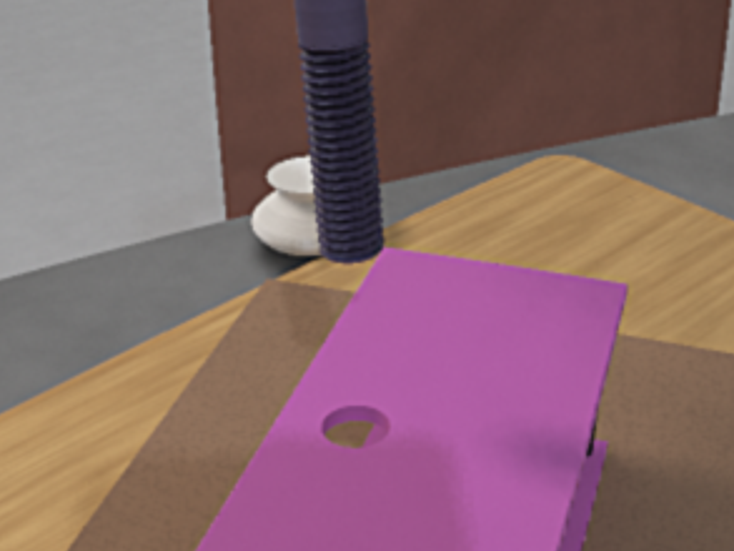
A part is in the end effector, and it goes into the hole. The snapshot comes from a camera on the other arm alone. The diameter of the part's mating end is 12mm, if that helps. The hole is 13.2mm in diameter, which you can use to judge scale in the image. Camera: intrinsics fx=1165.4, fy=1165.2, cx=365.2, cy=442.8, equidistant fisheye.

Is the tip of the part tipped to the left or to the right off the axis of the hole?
Right
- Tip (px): (352, 249)
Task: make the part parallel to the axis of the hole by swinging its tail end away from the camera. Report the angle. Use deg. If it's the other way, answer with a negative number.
-2
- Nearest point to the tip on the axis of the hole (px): (351, 270)
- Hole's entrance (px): (355, 426)
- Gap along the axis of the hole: 34.4 mm
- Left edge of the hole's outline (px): (321, 427)
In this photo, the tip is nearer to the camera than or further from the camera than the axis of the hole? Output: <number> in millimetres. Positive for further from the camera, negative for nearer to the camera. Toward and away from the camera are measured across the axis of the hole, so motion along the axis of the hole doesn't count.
7.4
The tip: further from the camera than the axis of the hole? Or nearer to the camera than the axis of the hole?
Further
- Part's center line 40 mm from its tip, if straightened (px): (345, 37)
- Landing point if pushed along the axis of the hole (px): (356, 403)
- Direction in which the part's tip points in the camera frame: [0.07, 0.80, 0.60]
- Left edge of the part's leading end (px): (320, 252)
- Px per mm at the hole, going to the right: 5.2
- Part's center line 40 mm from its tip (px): (333, 36)
